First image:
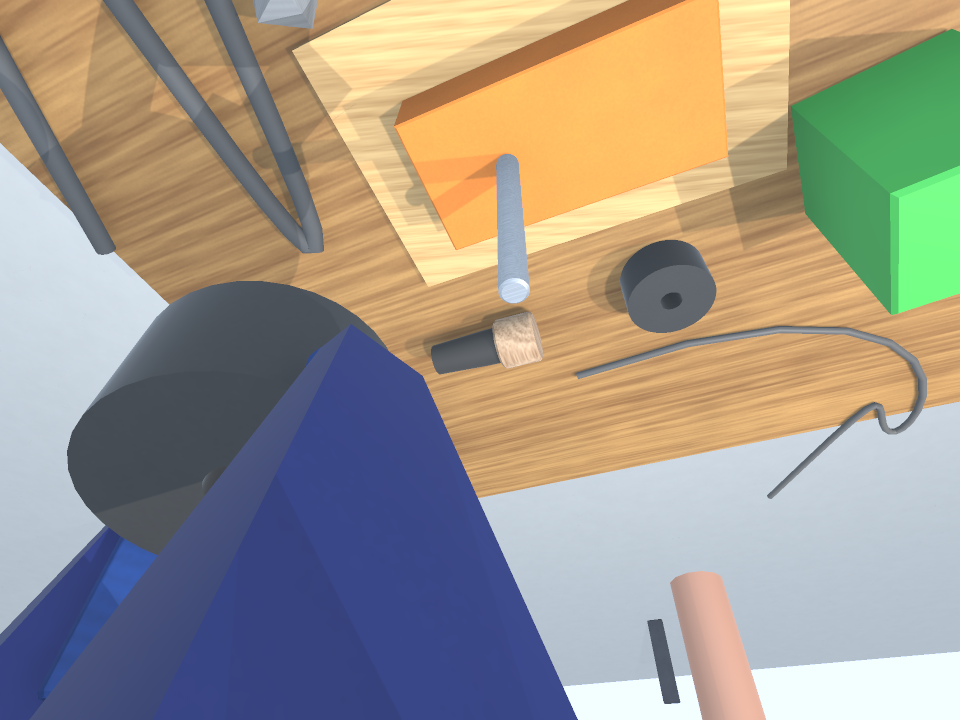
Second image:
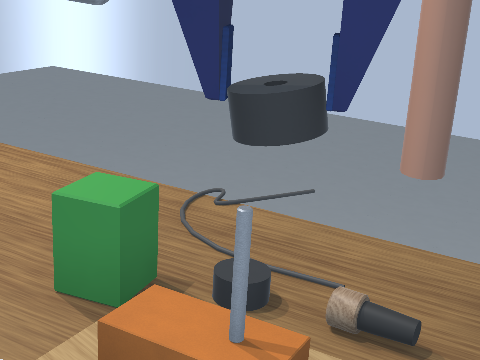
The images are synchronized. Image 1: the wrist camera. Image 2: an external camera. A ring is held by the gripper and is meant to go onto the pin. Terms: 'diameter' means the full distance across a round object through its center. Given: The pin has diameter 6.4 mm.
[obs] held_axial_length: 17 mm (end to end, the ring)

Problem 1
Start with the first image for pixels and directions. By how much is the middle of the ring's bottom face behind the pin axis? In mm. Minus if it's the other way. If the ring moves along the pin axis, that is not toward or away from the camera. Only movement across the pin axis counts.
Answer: -8.4
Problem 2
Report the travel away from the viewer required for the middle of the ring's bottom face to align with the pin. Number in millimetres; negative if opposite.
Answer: +8.4
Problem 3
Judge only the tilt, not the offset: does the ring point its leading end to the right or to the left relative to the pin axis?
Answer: left
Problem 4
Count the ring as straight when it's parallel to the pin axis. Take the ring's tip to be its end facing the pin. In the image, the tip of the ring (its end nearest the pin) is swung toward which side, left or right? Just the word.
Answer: left
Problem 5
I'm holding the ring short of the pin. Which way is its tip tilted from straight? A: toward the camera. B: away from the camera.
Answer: B
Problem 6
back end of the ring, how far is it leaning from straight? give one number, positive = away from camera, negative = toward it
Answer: -9°
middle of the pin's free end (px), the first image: (514, 293)
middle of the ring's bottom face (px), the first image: (277, 389)
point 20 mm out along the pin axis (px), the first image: (517, 362)
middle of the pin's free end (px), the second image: (245, 207)
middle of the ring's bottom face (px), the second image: (280, 132)
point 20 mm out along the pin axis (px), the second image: (248, 159)
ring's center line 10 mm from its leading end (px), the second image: (277, 103)
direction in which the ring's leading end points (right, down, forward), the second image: [0.11, 0.94, 0.31]
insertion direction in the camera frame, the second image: [-0.06, 0.95, 0.32]
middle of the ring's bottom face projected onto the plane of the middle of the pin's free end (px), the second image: (271, 244)
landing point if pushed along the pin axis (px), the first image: (340, 227)
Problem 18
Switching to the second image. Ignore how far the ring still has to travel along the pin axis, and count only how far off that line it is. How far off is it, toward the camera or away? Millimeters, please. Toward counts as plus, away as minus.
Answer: +34.0 mm
